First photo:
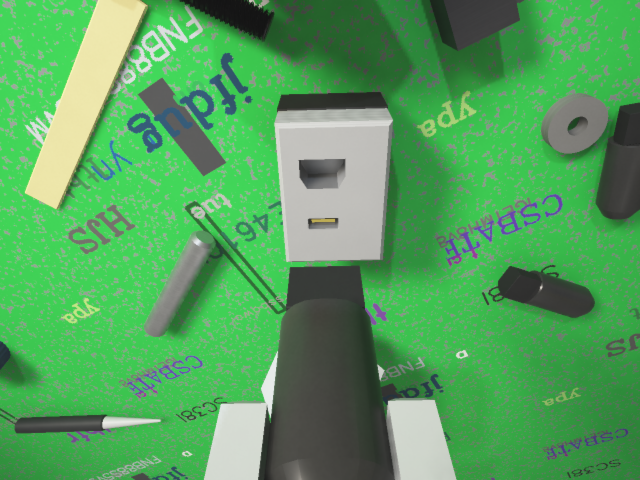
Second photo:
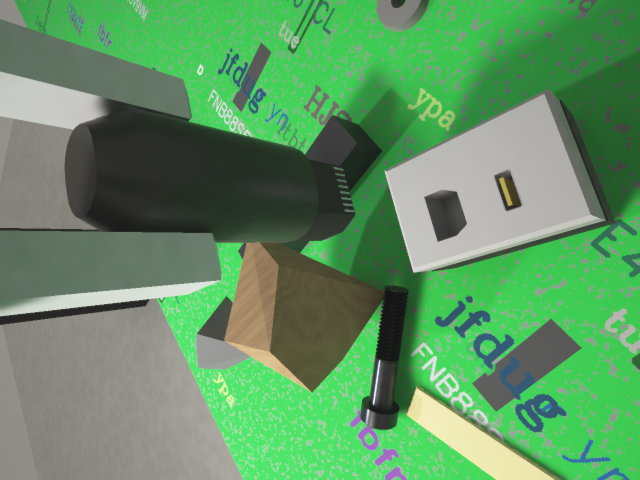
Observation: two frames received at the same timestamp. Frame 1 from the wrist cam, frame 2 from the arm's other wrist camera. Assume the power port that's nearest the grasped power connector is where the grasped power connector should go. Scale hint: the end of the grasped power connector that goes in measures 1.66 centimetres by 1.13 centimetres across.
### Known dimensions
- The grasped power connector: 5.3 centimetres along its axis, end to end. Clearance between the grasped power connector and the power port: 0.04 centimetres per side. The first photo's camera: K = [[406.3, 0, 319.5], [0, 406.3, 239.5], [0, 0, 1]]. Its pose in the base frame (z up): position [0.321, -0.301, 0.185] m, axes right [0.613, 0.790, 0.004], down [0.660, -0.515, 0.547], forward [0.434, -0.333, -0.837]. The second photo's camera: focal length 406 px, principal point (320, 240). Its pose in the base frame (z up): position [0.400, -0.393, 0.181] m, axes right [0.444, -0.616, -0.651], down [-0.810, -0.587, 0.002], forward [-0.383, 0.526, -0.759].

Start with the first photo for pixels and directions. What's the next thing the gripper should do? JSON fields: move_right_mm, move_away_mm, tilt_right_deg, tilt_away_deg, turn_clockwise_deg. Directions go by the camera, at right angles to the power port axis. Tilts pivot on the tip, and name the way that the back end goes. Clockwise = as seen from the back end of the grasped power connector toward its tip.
{"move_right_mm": -0.1, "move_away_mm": -0.3, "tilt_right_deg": 0, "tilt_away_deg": 0, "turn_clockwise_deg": 0}
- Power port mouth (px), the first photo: (322, 174)
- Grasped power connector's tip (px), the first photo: (325, 284)
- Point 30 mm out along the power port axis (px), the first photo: (323, 213)
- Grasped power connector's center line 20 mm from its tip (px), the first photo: (326, 346)
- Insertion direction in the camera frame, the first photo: [0.00, -0.55, 0.84]
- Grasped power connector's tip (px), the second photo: (331, 199)
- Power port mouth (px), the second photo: (446, 213)
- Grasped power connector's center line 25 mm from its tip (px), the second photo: (247, 190)
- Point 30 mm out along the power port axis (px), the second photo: (404, 208)
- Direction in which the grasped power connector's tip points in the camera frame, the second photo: [0.65, 0.00, 0.76]
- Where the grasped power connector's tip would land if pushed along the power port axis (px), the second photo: (446, 213)
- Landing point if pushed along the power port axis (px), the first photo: (322, 174)
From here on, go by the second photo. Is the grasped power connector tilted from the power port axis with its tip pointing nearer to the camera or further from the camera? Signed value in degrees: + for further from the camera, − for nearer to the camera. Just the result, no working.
0
